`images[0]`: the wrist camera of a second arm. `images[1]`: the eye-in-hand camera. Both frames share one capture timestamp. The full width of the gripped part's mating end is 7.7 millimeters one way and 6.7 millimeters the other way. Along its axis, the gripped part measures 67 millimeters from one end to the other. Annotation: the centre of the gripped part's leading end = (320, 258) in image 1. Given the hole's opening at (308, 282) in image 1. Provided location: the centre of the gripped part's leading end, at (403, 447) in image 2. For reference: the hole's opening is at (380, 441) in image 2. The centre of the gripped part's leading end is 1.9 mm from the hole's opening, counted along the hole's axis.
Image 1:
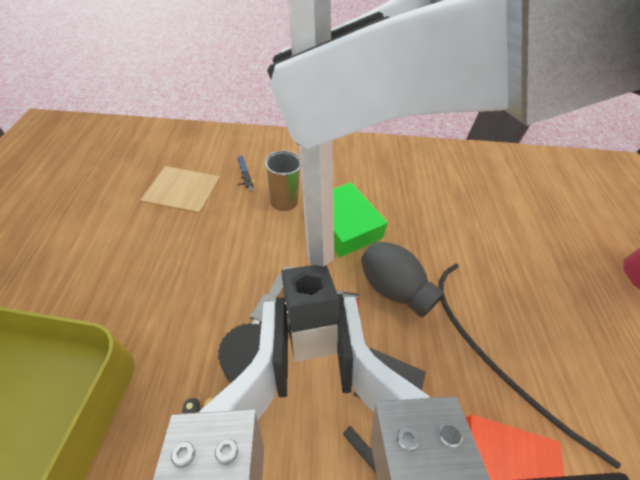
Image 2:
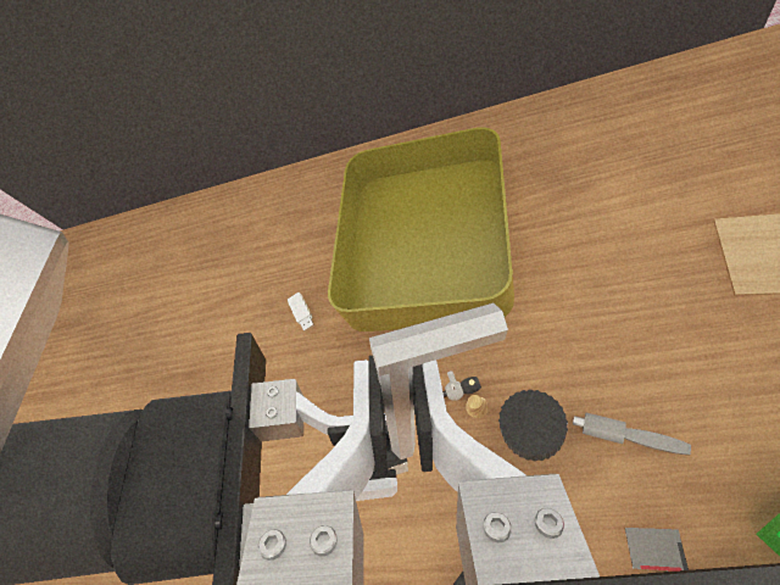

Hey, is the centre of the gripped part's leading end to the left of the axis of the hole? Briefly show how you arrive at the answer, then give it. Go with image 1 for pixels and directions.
Tip at (320, 258), hole at (308, 282)
Gap along the axis ≈ 1.9 mm
Pushed straight in, it lands at (320, 263)
Its miss has a component of 12.4 px to the right
Scale that way ≈ 3.7 px/mm
Offset = 12.4 / 3.7 = 3.4 mm
So: No

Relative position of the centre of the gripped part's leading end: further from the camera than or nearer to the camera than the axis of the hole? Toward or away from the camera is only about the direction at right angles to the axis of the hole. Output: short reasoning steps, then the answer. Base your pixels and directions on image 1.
Image 1: tip at (320, 258), hole at (308, 282)
Image 2: tip at (403, 447), hole at (380, 441)
Let g be the gap along the axis, d the offset away from image 1's camera, and s the offset to the right in image 1
s ≈ 3.4 mm
In image 1 it looks 6.4 mm out along the axis: 0.72 g + 0.7 d - 0.02 s = 6.4
In image 2 it looks 6.7 mm across the axis (right is positive): 0.99 d - 0.17 s = 6.7
Solving: g = 1.8 mm, d = 7.4 mm
So: Further

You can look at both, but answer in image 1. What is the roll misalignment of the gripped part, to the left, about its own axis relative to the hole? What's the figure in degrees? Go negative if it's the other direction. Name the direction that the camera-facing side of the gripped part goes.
0
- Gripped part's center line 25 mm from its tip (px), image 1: (316, 176)
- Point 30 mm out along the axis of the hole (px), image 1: (303, 178)
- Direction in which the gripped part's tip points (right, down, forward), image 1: [0.05, 0.78, 0.63]
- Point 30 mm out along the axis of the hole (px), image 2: (372, 409)
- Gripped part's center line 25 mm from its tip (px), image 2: (400, 420)
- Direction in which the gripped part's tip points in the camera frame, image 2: [0.07, 0.57, 0.82]
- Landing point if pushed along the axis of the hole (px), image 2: (403, 449)
